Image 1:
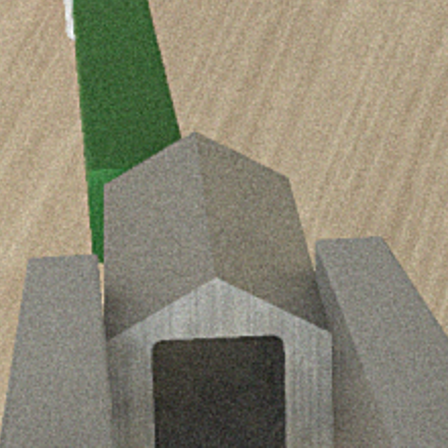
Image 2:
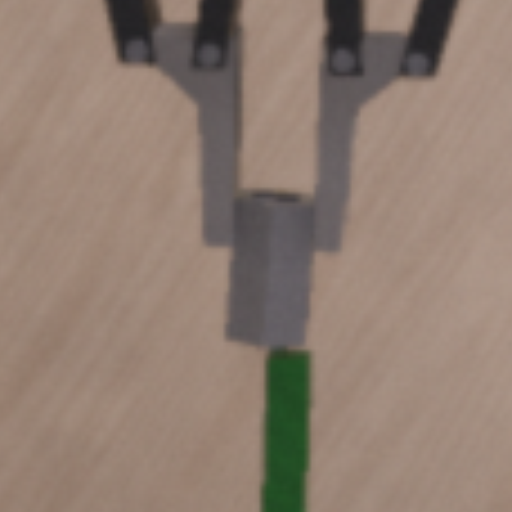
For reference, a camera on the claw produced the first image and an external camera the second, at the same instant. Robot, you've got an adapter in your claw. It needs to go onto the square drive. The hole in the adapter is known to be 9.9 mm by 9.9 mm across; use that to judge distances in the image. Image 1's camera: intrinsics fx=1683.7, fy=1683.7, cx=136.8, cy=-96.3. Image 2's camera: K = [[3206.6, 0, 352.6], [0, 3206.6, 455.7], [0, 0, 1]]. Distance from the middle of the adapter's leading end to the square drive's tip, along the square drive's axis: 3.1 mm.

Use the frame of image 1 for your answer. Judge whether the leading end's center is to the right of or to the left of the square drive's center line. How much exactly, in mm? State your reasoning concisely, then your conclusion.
Leading end at [197, 229], square drive at [140, 214]
Gap along the axis ≈ 3.1 mm
Pushed straight on, it lands at [194, 215]
Its miss has a component of 52.4 px to the right
Scale that way ≈ 10.62 px/mm
Offset = 52.4 / 10.62 = 4.9 mm
So: right, 4.9 mm
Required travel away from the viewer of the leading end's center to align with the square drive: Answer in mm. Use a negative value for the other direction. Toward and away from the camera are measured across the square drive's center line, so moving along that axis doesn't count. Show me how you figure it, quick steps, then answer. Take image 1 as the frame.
Image 1: leading end at [197, 229], square drive at [140, 214]
Image 2: leading end at [266, 338], square drive at [289, 354]
Let g be the gap along the axis, d the offset away from image 1's camera, and s the offset to the right in image 1
s ≈ 4.9 mm
In image 1 it looks 2.2 mm out along the axis: 0.4 g + 0.92 d - 0.04 s = 2.2
In image 2 it looks 3.2 mm out along the axis: 0.97 g + 0.23 d - 0.02 s = 3.2
Solving: g = 3.1 mm, d = 1.3 mm
So: -1.3
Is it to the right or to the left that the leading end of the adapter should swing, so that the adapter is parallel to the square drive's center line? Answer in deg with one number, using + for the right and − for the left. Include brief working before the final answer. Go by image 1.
Leading end at [197, 229]
30 mm back along its center line: [218, 393]
If it were straight, that would be at [236, 392]
The difference has a component of 17.5 px to the left
At about 13.3 px/mm, that's 17.5 / 13.3 = 1.3 mm
Its rear end leans asin(1.3 / 30) = 2° that way, so its leading end points to the right
So: -2
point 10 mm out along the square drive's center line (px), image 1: [148, 259]
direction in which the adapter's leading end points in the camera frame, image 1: [-0.02, -0.22, 0.97]
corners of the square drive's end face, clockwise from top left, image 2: [268, 348], [313, 350], [310, 360], [265, 358]
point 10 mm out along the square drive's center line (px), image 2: [290, 308]
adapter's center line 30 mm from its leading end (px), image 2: [276, 199]
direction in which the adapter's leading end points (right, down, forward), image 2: [-0.08, 0.96, 0.26]
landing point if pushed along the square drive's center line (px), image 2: [265, 352]
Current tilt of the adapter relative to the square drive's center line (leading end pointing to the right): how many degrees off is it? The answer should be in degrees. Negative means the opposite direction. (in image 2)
-3
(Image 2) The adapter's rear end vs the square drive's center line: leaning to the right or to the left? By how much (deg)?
right, 3 deg
